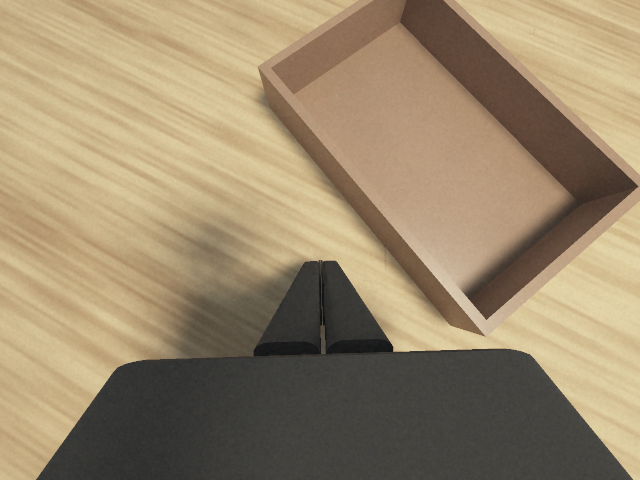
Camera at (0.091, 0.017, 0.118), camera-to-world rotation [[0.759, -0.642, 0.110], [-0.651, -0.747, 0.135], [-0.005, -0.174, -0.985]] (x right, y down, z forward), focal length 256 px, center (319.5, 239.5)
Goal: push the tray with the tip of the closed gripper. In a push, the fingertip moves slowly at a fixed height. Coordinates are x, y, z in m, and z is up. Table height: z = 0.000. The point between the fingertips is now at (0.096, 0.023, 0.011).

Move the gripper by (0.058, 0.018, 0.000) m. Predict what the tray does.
It slides, and turns clockwise by about 10° (seen from above).
